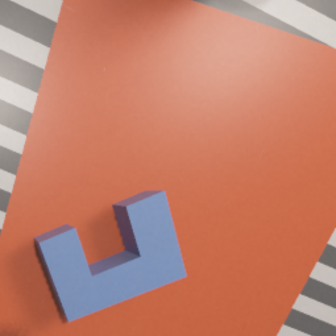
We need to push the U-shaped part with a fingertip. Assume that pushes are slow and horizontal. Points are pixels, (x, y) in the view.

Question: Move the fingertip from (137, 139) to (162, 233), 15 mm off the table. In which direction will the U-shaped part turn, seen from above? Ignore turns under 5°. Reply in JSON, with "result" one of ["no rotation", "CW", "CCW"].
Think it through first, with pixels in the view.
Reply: In the view, it goes mostly down.
The center of mass is at (109, 261).
The push's line passes right of the center of mass.
Pushing down, right of the center of mass, turns it clockwise.
Answer: {"result": "CW"}
